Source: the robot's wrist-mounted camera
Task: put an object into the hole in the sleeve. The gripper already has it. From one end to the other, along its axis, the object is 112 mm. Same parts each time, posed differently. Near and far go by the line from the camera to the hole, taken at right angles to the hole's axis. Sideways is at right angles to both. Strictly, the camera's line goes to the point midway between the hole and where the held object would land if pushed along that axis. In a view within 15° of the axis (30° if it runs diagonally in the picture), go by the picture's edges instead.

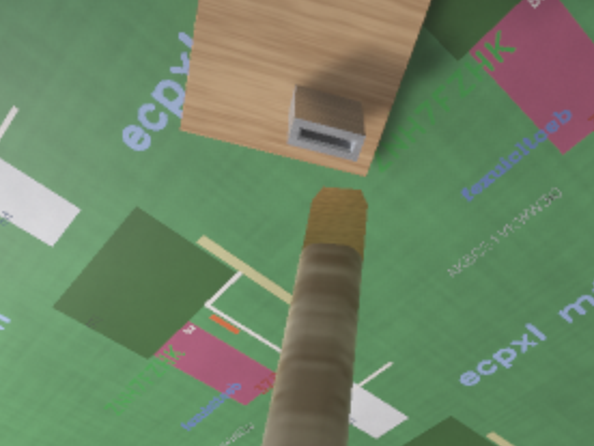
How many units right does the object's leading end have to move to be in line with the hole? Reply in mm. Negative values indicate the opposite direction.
-4
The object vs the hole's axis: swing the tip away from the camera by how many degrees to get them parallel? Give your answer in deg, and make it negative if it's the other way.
-1.6
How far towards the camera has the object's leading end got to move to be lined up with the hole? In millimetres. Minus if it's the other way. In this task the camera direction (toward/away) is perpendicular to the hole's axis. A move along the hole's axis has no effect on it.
1
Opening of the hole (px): (326, 140)
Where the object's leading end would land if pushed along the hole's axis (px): (339, 142)
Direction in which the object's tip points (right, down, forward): [0.10, -0.67, 0.74]

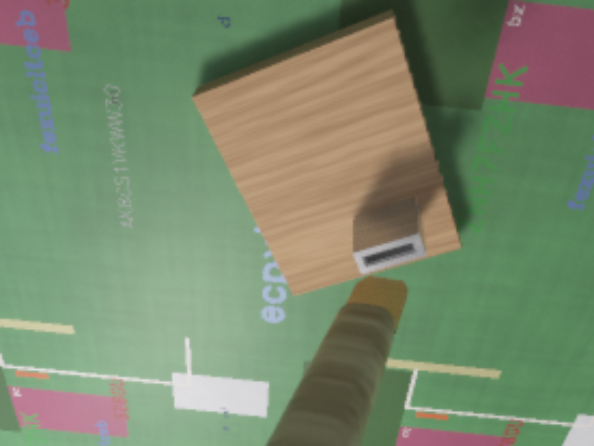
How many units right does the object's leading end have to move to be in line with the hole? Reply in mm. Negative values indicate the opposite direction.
1
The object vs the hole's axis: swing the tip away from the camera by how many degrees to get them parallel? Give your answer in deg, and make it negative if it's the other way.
-16.0
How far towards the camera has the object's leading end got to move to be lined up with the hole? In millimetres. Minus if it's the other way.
-6
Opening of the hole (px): (389, 254)
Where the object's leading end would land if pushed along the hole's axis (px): (384, 240)
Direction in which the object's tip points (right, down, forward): [0.23, -0.41, 0.88]

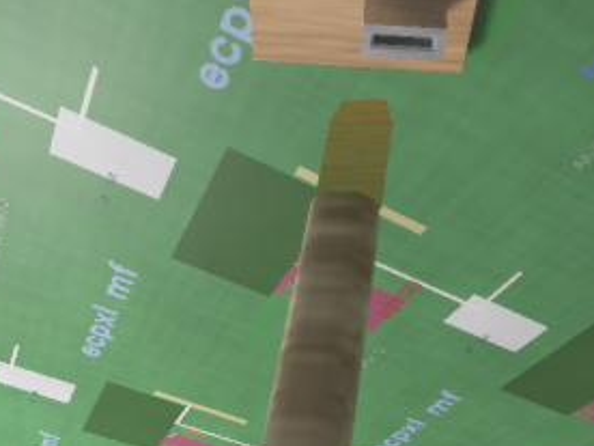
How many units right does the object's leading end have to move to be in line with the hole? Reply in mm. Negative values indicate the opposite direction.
10
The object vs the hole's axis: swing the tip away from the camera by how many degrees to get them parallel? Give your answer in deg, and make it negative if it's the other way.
6.9
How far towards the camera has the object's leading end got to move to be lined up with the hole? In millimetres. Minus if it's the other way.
-1
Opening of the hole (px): (403, 42)
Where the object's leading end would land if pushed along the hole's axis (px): (367, 40)
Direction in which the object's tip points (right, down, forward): [0.15, -0.85, 0.51]

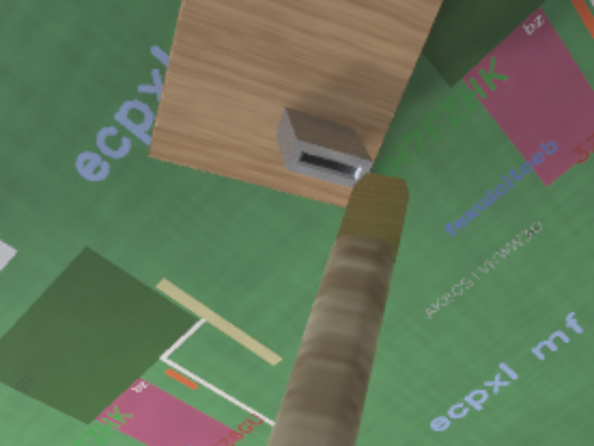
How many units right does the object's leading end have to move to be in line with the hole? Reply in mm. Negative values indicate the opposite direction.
-12
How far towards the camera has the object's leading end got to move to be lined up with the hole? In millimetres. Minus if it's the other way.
7
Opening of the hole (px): (329, 165)
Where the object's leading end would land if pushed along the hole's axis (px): (379, 165)
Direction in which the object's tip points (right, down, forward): [0.21, -0.69, 0.69]

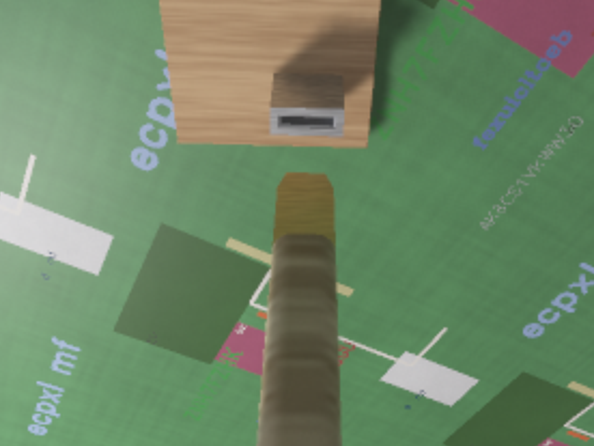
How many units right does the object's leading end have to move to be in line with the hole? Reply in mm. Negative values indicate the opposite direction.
0
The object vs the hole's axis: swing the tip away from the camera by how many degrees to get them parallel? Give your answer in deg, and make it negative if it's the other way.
0.0
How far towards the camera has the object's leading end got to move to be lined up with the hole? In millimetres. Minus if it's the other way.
0
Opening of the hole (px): (307, 122)
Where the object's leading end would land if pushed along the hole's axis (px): (307, 122)
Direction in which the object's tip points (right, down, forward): [0.00, -0.71, 0.71]

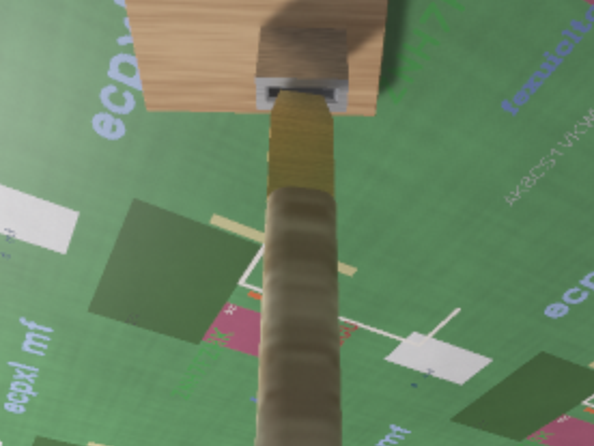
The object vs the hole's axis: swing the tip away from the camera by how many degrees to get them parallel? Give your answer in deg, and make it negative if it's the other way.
7.7
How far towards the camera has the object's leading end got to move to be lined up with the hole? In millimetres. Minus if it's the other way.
-1
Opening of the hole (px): (302, 95)
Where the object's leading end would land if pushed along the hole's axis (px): (302, 93)
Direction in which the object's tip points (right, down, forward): [-0.01, -0.86, 0.50]

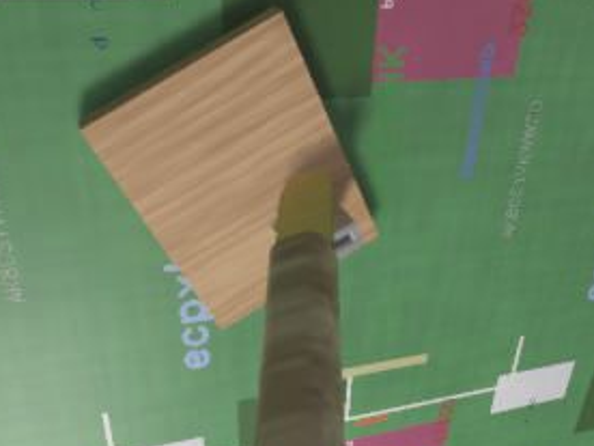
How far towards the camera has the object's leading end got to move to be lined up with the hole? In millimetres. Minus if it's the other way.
-31
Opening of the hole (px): (329, 250)
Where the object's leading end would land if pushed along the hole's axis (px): (294, 161)
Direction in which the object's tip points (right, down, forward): [0.00, -0.71, 0.71]

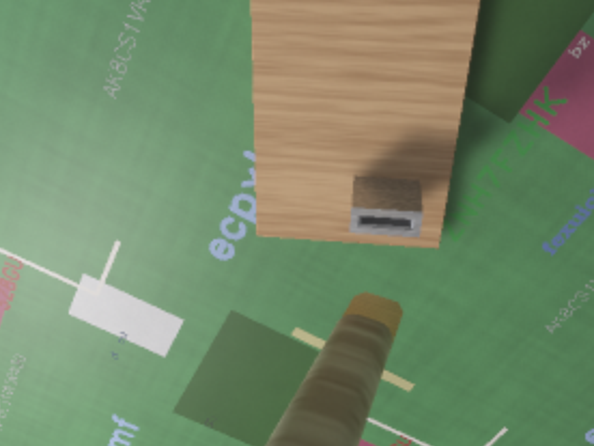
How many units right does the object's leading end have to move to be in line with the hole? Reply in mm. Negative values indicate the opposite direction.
1
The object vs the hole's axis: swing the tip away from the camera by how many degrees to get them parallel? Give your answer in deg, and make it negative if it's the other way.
-16.0
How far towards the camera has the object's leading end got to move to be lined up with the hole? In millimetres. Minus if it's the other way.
13
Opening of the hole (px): (385, 222)
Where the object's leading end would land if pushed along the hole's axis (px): (381, 258)
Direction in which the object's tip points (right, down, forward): [0.22, -0.36, 0.91]
